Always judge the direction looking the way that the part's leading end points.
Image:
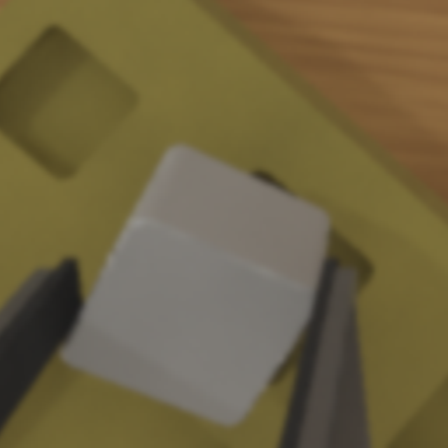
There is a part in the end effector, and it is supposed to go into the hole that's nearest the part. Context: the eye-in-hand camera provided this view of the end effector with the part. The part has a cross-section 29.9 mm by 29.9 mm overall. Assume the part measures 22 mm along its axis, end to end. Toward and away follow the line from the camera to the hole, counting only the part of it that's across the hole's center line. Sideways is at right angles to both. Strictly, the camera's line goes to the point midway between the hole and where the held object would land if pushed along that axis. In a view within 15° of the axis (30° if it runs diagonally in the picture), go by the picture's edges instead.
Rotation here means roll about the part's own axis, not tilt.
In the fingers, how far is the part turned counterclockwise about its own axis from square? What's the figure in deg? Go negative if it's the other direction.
-31
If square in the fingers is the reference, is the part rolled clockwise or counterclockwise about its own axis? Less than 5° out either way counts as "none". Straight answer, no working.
Clockwise
